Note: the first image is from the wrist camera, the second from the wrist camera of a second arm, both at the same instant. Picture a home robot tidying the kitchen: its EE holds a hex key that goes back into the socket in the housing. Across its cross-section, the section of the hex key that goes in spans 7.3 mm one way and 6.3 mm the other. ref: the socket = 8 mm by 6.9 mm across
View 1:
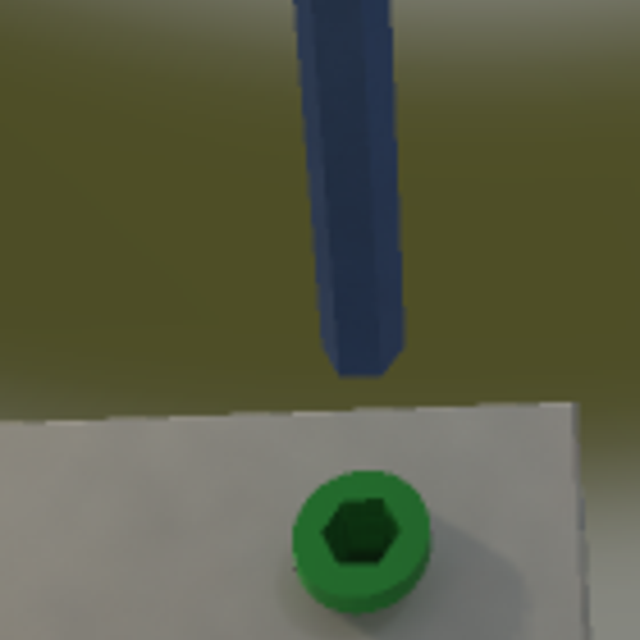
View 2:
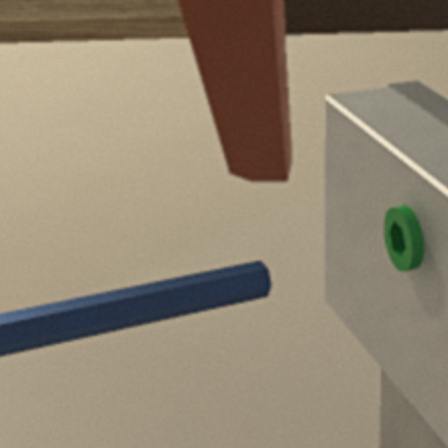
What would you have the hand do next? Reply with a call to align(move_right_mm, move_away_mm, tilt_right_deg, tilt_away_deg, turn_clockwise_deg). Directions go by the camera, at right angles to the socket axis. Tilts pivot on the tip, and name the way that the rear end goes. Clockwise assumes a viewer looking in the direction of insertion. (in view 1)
align(-2.3, 1.9, -2, 0, -1)
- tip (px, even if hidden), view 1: (363, 349)
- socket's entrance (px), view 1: (361, 531)
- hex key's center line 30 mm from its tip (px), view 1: (348, 99)
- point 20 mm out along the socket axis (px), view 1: (344, 402)
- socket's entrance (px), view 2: (397, 239)
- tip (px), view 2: (266, 278)
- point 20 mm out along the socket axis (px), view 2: (306, 257)
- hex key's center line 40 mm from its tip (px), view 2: (49, 324)
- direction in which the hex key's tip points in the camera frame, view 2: [0.86, -0.16, 0.48]
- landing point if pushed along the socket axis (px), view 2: (402, 251)
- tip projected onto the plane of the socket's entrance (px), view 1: (386, 544)
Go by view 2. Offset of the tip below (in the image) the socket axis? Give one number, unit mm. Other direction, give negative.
+2.5
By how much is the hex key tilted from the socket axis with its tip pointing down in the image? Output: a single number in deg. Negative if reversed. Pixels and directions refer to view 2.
-1
